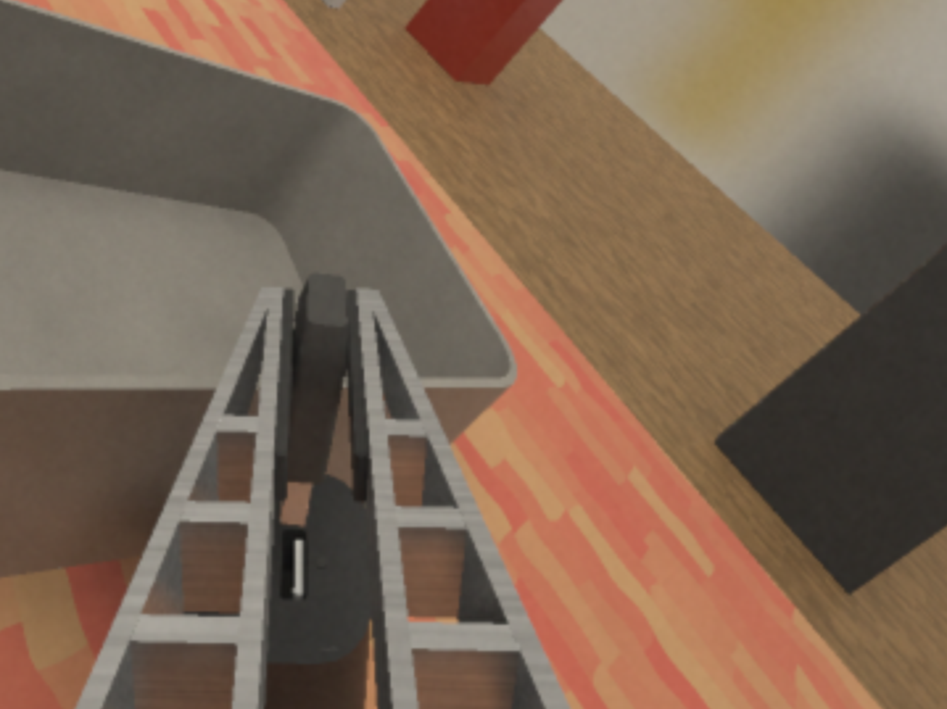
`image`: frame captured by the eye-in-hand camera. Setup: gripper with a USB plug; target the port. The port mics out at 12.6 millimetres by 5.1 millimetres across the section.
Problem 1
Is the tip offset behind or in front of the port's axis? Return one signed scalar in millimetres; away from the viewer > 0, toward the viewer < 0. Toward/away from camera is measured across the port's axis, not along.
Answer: -1

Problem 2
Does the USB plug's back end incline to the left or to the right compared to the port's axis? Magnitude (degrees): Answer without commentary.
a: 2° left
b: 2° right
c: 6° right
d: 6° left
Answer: c

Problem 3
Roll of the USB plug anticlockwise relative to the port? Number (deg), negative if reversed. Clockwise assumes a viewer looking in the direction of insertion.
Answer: 0

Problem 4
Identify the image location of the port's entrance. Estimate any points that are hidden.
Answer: (294, 563)

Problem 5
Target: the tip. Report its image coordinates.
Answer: (293, 491)

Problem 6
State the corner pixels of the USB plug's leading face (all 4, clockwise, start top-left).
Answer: (282, 459), (305, 462), (304, 526), (279, 524)

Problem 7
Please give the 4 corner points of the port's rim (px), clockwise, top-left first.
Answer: (282, 529), (307, 530), (306, 600), (279, 599)

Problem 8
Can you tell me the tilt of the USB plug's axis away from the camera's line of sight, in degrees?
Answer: 36°

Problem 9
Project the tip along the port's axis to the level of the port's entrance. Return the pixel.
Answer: (292, 567)

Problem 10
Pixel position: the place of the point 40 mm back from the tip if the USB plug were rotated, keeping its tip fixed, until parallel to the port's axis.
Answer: (295, 322)

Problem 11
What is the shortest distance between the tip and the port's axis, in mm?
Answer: 1 mm
